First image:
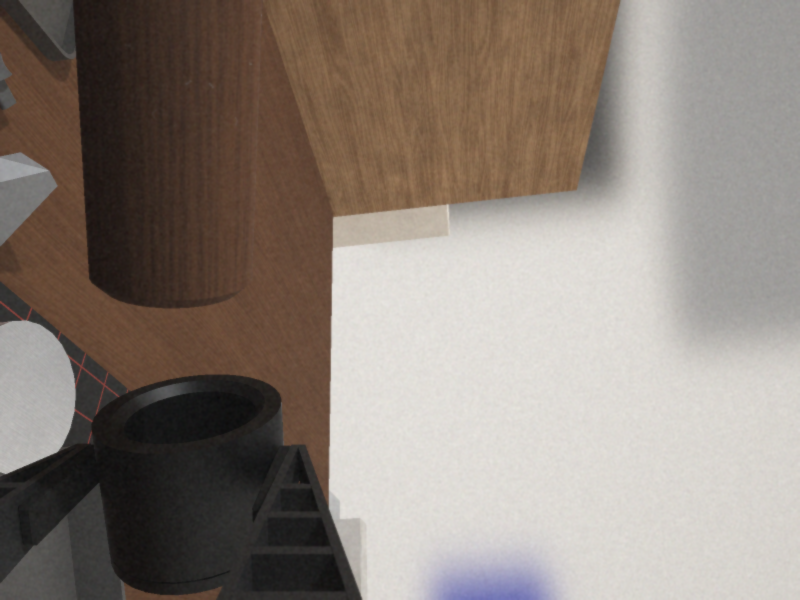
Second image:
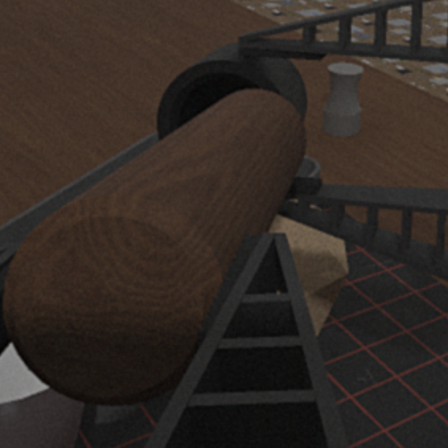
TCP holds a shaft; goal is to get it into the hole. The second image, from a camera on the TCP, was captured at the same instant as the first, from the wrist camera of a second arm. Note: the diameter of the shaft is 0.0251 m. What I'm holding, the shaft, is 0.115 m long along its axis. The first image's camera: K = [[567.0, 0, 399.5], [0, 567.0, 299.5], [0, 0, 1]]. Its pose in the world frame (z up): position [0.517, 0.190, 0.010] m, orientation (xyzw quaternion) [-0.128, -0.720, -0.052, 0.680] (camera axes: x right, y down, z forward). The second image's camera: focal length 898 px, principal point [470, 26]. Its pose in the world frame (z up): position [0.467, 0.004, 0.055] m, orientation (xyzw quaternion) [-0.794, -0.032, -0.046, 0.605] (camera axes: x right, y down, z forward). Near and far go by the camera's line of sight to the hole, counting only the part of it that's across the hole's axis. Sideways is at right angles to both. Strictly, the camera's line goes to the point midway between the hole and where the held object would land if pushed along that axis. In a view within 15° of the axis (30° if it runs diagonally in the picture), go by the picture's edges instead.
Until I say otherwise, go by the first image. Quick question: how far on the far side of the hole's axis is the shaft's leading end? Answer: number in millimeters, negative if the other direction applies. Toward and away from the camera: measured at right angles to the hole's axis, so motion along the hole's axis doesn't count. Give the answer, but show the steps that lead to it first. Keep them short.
The first image: tip at [174, 286], hole at [191, 408]
The second image: tip at [255, 139], hole at [223, 125]
Let g be the gap along the axis, d the offset away from the first image's camera, and s the offset to the right in the first image
s ≈ -0.8 mm
In the first image it looks 20.5 mm out along the axis: 0.91 g + 0.41 d = 20.5
In the second image it looks -2.5 mm out along the axis: 0.35 g + 0.83 d - 0.43 s = -2.5
Solving: g = 29.7 mm, d = -16.0 mm
Answer: -16.0
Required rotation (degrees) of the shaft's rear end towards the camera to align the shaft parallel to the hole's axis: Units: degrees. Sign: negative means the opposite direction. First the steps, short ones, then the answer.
Tip at [174, 286]
30 mm back along its center line: [173, 98]
If it were straight, that would be at [155, 97]
The difference has a component of 1.7 px nearer to the camera
At about 0.53 px/mm, that's 1.7 / 0.53 = 3.2 mm
Its rear end leans asin(3.2 / 30) = 6° that way, so its tip points further from the camera
Answer: -6
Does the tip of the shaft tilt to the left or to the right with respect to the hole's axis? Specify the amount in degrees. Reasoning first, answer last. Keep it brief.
Tip at [174, 286]
30 mm back along its center line: [173, 98]
If it were straight, that would be at [155, 97]
The difference has a component of 17.0 px to the right
At about 7.05 px/mm, that's 17.0 / 7.05 = 2.4 mm
Its rear end leans asin(2.4 / 30) = 5° that way, so its tip points to the left
Answer: left, 5°
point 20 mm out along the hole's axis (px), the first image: [182, 315]
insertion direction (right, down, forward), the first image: [0.00, 0.97, 0.25]
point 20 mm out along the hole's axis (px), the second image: [203, 145]
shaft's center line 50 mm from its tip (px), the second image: [216, 184]
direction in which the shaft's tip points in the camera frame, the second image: [-0.09, -0.04, 0.99]
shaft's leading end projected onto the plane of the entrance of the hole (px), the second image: [278, 110]
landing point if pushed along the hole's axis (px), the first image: [190, 444]
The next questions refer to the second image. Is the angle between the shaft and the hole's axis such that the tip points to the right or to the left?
left
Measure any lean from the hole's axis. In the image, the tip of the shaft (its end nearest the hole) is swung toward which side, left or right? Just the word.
left
